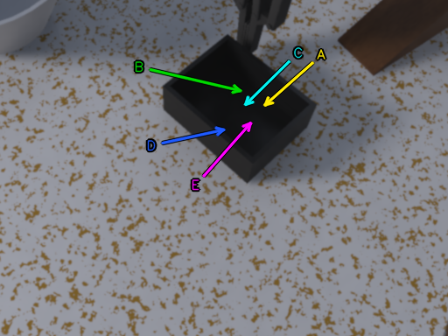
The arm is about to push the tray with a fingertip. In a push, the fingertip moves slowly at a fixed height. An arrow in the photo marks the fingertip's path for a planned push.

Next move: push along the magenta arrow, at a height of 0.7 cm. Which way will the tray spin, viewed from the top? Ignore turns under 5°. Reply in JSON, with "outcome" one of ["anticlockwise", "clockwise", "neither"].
{"outcome": "anticlockwise"}
